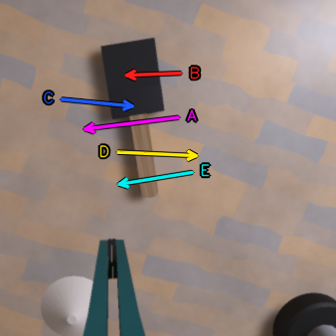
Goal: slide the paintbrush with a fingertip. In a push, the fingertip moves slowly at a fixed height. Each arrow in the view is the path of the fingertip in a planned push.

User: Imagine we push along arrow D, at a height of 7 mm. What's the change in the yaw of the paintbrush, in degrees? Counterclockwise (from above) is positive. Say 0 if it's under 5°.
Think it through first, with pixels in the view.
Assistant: The push goes from (118, 152) to (196, 155).
In the view, it goes mostly right.
The center of mass is at (136, 107).
The push's line passes below the center of mass.
Pushing right, below the center of mass, turns it counterclockwise.
Answer: 39
